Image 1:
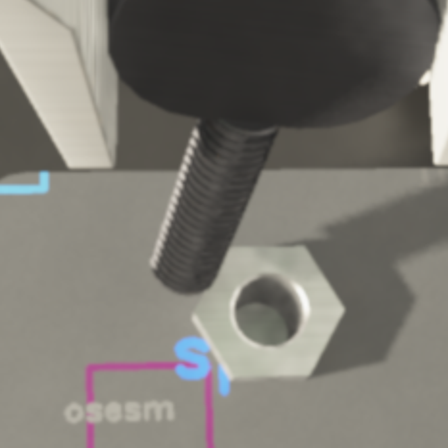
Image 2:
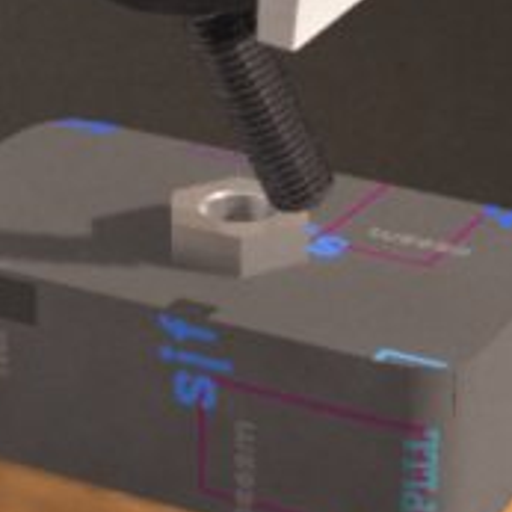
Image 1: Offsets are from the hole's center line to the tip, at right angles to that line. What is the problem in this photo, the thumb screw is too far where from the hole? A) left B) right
A
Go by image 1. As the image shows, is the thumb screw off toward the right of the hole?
No
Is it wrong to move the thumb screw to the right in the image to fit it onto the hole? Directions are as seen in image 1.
No
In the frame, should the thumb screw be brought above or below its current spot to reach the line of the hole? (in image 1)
Below
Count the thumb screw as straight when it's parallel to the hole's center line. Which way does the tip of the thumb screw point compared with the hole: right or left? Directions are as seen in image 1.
Left
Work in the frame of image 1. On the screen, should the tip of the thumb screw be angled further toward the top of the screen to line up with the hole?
Yes
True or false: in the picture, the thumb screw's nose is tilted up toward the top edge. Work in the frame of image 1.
False
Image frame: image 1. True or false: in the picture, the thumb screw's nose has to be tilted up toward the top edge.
True
